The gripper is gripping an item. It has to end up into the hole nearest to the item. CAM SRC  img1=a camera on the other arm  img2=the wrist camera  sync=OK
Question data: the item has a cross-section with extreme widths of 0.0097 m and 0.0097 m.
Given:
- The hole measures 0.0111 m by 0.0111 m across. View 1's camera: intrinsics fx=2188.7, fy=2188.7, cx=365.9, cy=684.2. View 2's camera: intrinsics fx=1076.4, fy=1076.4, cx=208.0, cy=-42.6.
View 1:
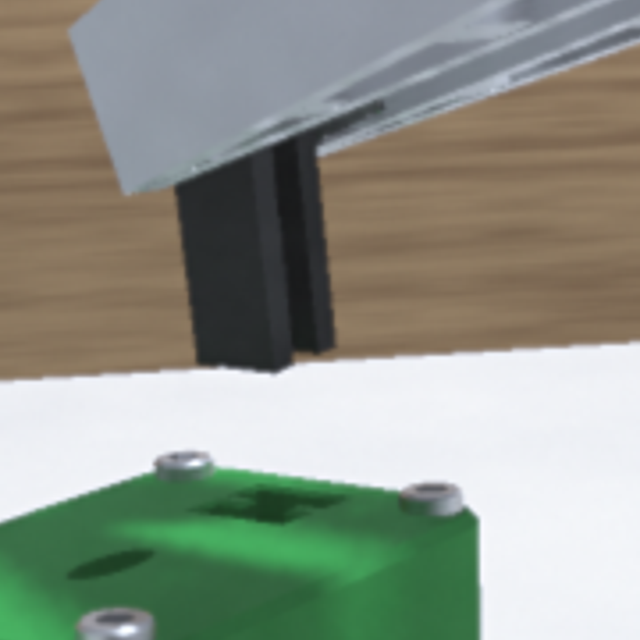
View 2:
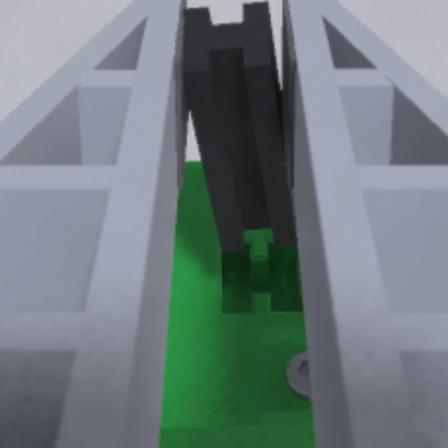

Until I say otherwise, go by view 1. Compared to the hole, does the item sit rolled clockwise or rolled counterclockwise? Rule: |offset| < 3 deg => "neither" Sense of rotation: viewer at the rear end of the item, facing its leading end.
neither
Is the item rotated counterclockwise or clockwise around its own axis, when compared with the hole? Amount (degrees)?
Clockwise, 1.4 deg
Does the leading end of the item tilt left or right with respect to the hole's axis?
Right
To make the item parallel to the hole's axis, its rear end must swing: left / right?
Right
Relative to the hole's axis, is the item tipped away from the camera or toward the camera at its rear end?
Toward
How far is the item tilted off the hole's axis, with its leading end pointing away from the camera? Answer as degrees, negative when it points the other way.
4.6
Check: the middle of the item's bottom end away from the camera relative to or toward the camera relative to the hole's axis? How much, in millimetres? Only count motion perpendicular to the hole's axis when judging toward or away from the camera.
Toward, 0.5 mm
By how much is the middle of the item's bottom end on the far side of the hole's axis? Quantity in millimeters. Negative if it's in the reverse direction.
-0.5
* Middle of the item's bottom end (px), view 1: (267, 356)
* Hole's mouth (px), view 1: (270, 503)
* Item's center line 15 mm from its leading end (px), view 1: (249, 201)
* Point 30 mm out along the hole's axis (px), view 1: (252, 196)
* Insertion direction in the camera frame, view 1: [0.04, 0.94, 0.33]
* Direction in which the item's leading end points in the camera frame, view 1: [0.09, 0.91, 0.41]
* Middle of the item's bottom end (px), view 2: (259, 216)
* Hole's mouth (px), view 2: (260, 274)
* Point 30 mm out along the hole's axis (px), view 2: (257, 138)
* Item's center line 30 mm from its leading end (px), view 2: (230, 62)
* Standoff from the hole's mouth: 14.8 mm
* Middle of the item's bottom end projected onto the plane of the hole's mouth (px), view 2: (260, 279)
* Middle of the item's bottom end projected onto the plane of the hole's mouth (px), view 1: (275, 504)
